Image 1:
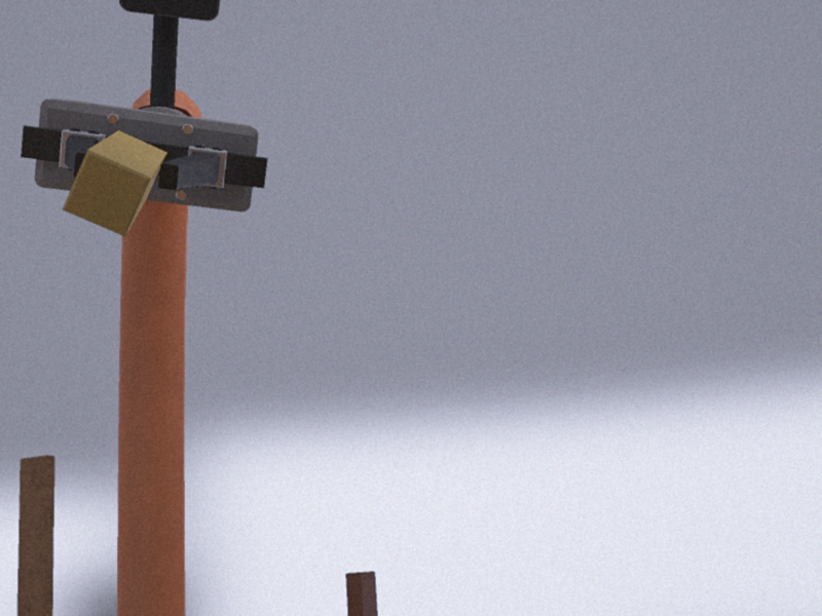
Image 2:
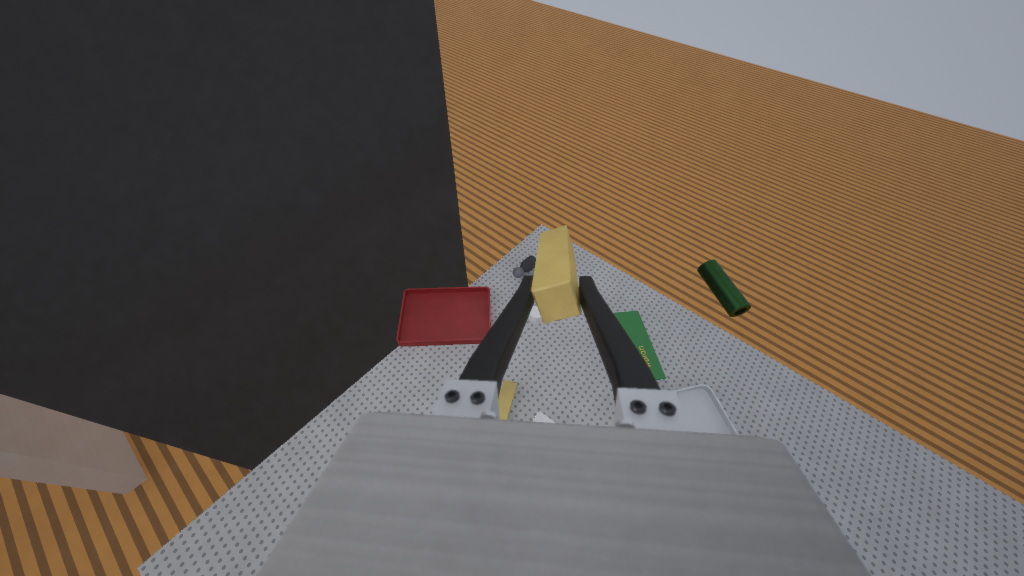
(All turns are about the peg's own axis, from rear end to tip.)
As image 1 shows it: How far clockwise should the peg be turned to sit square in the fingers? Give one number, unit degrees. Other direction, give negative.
-18
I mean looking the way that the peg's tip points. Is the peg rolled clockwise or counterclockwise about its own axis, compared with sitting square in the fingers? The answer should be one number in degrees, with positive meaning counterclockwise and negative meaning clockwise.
18
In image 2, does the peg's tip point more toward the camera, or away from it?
Away
